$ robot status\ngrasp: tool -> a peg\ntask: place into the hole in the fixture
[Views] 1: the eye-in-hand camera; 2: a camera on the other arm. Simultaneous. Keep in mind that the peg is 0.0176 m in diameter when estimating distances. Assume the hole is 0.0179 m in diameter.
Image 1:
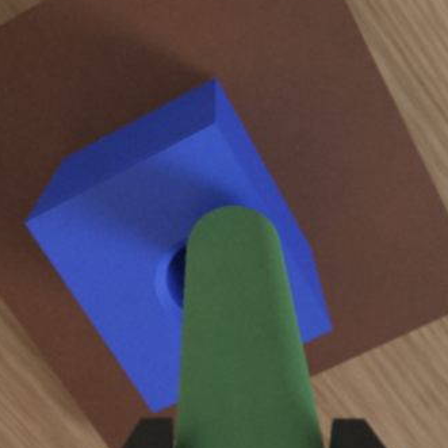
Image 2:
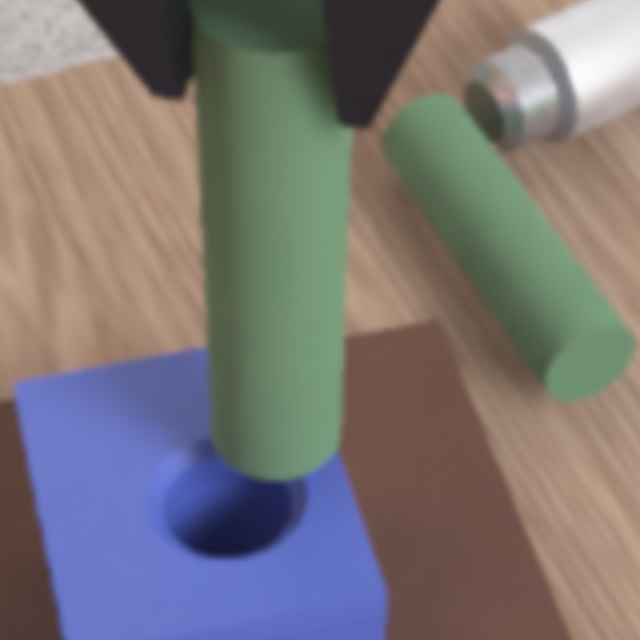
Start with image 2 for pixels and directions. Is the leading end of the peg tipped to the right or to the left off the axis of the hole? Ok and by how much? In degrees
Left, 1°
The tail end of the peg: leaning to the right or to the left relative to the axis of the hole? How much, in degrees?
Right, 1°
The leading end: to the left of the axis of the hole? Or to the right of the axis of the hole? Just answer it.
Right
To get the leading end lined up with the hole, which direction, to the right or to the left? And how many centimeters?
Left, 0.7 cm
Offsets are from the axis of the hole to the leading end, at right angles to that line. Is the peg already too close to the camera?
No
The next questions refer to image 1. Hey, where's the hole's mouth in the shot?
[210, 283]
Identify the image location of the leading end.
[233, 249]
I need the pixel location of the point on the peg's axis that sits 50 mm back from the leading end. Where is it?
[246, 416]
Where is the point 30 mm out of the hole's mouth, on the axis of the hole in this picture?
[208, 370]
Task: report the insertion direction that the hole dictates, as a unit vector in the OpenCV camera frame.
[0.00, -0.32, 0.95]
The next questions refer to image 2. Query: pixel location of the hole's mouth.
[226, 496]
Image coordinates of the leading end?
[275, 430]
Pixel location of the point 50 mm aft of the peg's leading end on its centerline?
[274, 138]
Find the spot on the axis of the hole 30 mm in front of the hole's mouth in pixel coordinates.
[217, 340]
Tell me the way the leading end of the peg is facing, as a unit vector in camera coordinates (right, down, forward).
[0.02, 0.61, 0.79]
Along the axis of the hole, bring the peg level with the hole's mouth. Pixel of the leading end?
[276, 451]
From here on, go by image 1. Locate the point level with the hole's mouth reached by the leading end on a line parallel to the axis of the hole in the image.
[233, 239]
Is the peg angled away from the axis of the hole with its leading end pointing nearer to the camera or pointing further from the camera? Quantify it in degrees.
0°
